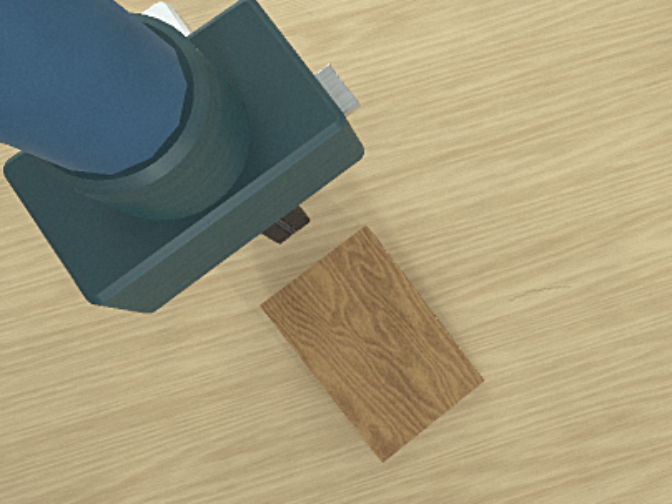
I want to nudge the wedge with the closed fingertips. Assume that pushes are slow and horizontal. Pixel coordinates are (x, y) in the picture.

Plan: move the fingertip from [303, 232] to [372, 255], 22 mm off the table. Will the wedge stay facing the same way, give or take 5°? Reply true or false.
false
